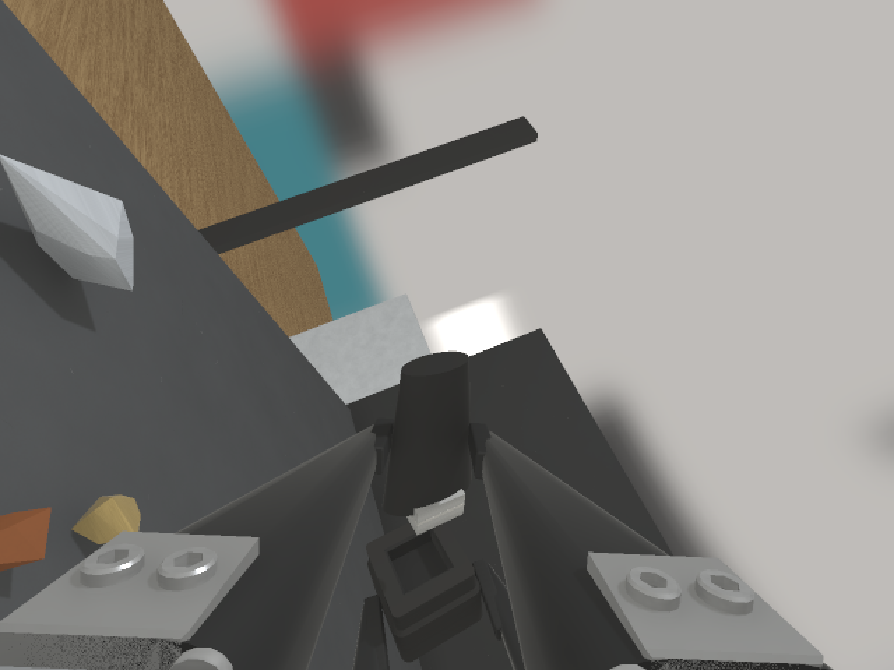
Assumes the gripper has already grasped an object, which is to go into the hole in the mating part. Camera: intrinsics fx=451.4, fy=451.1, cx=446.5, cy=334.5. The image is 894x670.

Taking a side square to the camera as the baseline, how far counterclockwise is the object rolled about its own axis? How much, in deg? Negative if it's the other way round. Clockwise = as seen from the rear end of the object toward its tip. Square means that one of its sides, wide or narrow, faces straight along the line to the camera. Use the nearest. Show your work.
Across its tip, its midline runs from [406, 515] to [448, 497]
Square to the camera, that would run from [403, 505] to [452, 507]
So it's rolled about 31° counterclockwise
Answer: 31

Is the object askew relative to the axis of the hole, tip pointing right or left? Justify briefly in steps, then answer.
Tip at [427, 506]
50 mm back along its center line: [434, 398]
If it were straight, that would be at [408, 401]
The difference has a component of 25.4 px right
At about 3.2 px/mm, that's 25.4 / 3.2 = 7.9 mm
Its rear end leans asin(7.9 / 50) = 9° that way, so its tip points left
Answer: Left

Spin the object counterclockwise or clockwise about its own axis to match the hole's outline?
Clockwise

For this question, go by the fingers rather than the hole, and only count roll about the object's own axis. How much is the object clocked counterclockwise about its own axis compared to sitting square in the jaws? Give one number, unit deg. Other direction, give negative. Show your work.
Across its tip, its midline runs from [406, 515] to [448, 497]
Square in the fingers, that would run from [403, 505] to [452, 507]
So it's rolled about 31° counterclockwise
Answer: 31

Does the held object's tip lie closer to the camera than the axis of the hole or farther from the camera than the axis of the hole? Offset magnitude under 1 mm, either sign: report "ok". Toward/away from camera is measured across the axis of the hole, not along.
Closer

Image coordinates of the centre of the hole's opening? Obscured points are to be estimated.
[418, 558]

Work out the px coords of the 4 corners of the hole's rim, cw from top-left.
[386, 550], [429, 528], [451, 566], [405, 591]

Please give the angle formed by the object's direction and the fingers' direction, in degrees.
65

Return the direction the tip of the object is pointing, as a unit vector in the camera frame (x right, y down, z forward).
[-0.06, 0.87, 0.50]

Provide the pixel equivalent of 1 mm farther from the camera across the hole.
2.3

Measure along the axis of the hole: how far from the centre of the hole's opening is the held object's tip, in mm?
32.4 mm

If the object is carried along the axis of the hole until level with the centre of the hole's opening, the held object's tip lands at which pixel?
[437, 558]
